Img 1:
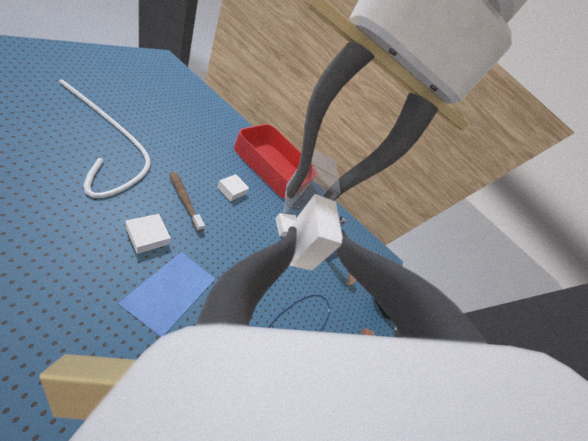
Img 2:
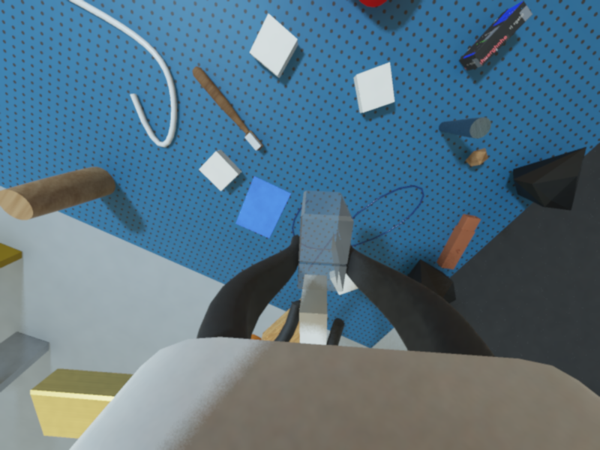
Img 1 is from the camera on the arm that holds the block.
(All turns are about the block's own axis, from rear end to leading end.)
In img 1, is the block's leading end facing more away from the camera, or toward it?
Away
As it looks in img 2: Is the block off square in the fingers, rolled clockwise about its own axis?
No
